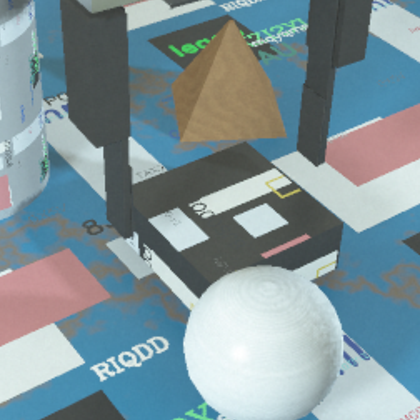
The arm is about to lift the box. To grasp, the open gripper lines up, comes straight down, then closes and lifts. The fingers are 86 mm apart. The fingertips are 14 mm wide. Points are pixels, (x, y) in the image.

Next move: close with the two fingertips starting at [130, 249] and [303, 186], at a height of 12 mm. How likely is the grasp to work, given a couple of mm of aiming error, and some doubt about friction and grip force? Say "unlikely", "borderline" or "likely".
likely
